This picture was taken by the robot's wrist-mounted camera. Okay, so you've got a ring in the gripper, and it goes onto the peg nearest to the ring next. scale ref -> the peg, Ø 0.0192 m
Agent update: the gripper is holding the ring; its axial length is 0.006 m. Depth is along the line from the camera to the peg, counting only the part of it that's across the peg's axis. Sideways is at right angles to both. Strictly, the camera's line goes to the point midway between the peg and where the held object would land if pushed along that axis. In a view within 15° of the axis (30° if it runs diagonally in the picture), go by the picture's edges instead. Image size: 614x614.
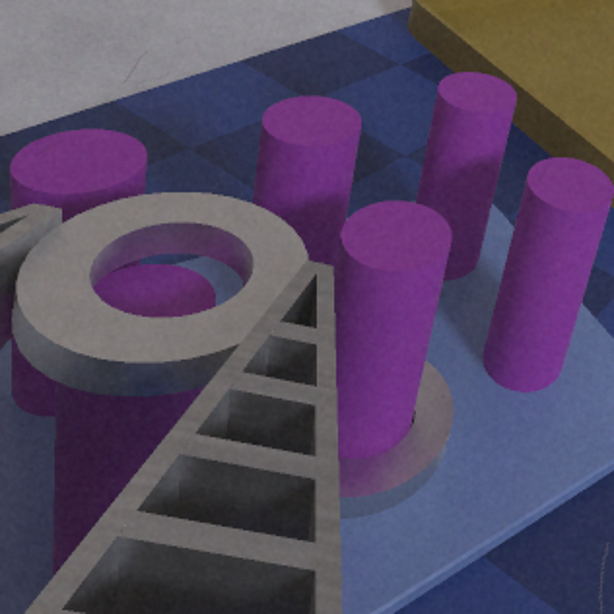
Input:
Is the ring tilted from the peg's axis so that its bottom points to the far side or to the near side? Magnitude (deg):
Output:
Near side, 1°
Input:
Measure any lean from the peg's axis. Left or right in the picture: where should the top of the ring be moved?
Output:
Left
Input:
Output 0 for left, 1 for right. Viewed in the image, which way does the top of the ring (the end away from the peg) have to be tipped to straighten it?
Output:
0
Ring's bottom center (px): (169, 299)
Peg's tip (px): (140, 309)
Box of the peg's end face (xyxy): [57, 264, 215, 361]
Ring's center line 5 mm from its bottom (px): (174, 271)
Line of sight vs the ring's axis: 48°
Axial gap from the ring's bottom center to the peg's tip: 3 mm
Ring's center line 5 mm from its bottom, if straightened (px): (171, 272)
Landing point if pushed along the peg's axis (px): (168, 315)
